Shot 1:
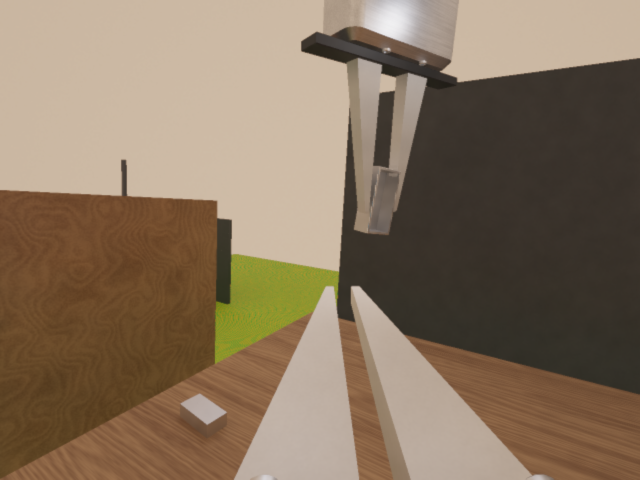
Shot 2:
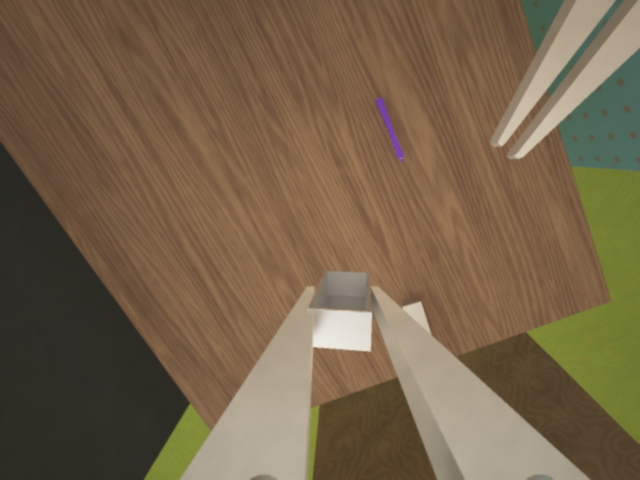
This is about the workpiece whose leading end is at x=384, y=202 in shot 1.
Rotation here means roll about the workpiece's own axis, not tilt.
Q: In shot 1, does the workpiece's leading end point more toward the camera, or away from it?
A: toward
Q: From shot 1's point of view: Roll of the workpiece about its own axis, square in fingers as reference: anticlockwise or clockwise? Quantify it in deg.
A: 8° clockwise
